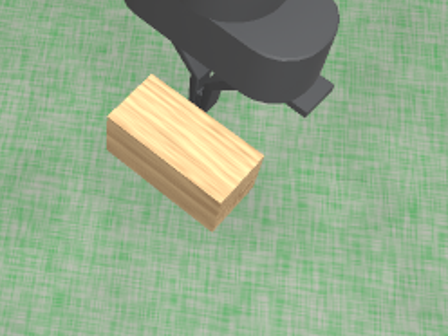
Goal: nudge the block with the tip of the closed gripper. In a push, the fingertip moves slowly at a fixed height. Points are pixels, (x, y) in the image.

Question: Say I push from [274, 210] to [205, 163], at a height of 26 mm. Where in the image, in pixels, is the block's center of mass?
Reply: [181, 152]

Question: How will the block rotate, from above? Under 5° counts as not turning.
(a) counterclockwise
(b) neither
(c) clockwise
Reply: b
